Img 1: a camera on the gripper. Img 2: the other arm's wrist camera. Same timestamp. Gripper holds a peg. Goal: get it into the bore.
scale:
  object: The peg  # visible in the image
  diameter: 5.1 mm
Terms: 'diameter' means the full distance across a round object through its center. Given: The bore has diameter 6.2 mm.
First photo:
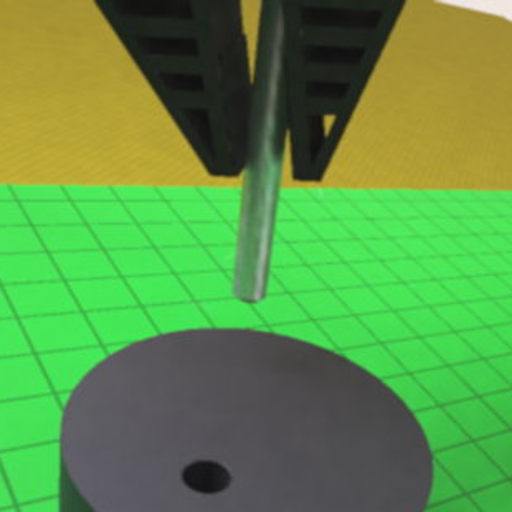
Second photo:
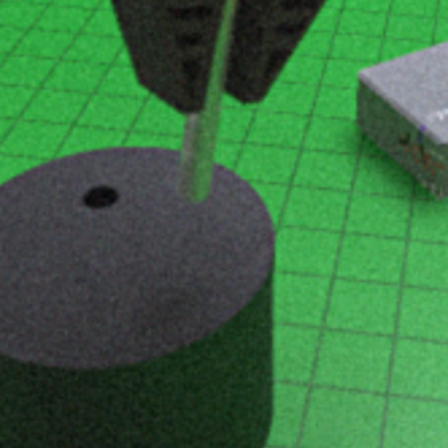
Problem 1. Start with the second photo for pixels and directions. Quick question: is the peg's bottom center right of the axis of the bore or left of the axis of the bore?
Right
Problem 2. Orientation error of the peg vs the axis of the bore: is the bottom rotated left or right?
Left
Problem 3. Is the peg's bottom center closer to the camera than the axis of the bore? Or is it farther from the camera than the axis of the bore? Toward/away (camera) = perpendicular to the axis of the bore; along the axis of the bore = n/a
Closer
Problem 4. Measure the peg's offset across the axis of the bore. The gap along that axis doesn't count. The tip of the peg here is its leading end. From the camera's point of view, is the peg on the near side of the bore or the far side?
The near side.
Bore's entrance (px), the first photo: [207, 475]
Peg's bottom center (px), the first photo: [248, 297]
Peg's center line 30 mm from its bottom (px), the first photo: [272, 84]
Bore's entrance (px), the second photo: [100, 196]
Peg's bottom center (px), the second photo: [192, 194]
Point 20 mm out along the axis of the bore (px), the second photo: [92, 98]
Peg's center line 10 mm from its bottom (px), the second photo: [199, 142]
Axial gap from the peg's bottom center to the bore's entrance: 14 mm
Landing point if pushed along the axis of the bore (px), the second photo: [194, 262]
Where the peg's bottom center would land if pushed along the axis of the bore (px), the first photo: [235, 370]
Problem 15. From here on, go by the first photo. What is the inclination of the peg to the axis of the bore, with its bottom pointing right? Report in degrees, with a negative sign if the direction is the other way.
+3.4
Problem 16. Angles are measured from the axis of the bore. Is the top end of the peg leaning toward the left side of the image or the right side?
Left side
